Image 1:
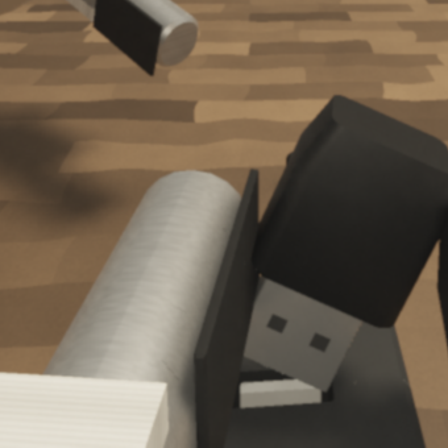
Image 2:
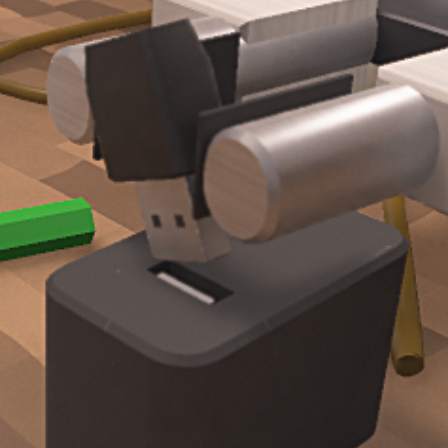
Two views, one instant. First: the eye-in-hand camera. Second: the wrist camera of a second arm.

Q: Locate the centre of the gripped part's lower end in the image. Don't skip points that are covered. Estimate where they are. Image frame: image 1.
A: (280, 357)
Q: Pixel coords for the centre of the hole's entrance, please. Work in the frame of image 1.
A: (281, 386)
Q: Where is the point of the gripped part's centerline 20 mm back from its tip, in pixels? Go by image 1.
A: (351, 215)
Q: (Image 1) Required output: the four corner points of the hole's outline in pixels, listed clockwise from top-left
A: (229, 372), (330, 366), (334, 401), (227, 408)
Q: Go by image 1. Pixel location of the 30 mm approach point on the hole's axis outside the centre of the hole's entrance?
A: (280, 154)
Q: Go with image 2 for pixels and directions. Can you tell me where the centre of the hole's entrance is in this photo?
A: (189, 280)
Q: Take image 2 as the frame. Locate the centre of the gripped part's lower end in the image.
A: (191, 256)
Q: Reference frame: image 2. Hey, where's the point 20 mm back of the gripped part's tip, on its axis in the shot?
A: (155, 113)
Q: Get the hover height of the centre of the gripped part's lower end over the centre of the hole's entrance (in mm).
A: 3.9
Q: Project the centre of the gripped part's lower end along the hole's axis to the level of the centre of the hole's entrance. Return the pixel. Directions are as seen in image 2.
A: (189, 281)
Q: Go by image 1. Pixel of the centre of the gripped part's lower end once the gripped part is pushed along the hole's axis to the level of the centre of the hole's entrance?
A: (280, 385)
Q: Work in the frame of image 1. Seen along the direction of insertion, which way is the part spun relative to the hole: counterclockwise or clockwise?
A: It's spun clockwise.
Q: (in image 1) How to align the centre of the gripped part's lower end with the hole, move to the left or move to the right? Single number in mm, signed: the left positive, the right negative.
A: 0.0
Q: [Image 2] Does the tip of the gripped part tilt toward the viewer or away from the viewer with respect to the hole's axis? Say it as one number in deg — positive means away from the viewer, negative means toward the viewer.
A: -16
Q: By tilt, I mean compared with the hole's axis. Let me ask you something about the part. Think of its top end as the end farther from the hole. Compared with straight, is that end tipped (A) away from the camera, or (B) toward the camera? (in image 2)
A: A
